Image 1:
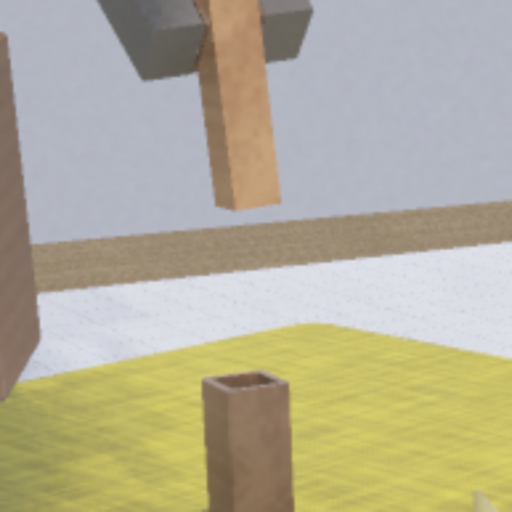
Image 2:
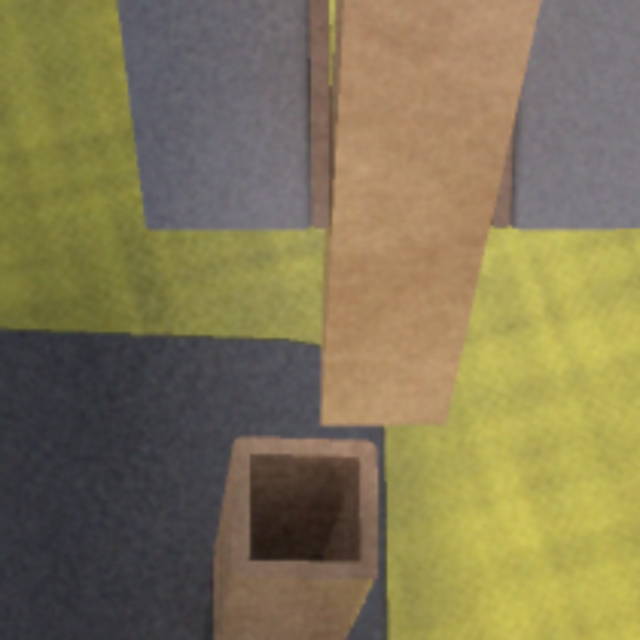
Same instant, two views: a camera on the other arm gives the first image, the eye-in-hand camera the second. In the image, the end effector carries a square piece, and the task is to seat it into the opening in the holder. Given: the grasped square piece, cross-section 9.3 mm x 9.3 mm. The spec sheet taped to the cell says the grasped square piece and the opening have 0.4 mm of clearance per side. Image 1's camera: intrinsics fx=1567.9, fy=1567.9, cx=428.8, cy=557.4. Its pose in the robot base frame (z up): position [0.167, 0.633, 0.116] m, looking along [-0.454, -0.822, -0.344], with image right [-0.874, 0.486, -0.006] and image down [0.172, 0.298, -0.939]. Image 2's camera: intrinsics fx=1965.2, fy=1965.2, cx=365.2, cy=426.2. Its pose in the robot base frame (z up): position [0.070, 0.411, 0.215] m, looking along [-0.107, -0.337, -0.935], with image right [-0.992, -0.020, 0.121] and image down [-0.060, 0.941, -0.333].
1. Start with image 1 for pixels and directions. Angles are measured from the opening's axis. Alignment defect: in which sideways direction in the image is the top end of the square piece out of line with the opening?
Left
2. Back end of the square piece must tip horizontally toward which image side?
Right
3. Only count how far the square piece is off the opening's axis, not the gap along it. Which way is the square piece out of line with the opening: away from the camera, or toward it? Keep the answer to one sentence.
It is out of line away from the camera.
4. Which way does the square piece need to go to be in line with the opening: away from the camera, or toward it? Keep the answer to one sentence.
It needs to go toward the camera.
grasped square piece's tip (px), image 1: [248, 204]
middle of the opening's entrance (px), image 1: [245, 380]
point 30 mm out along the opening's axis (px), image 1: [237, 222]
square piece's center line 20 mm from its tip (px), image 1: [234, 93]
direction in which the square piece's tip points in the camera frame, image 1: [0.08, 0.92, 0.37]
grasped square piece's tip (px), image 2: [382, 366]
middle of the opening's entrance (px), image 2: [305, 507]
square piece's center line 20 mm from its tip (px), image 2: [397, 253]
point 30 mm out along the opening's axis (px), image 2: [341, 392]
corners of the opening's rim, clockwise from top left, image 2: [250, 453], [359, 456], [360, 562], [249, 560]
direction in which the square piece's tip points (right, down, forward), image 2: [-0.04, 0.35, 0.94]
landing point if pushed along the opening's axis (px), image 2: [336, 497]
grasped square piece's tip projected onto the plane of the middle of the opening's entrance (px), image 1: [256, 377]
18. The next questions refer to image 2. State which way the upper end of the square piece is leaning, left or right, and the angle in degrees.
Left, 4.6 degrees
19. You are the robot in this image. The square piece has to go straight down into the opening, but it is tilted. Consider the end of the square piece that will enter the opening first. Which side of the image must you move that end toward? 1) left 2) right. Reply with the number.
1
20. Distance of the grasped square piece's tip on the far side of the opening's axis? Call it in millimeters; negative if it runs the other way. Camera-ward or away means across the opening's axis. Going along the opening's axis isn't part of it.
2
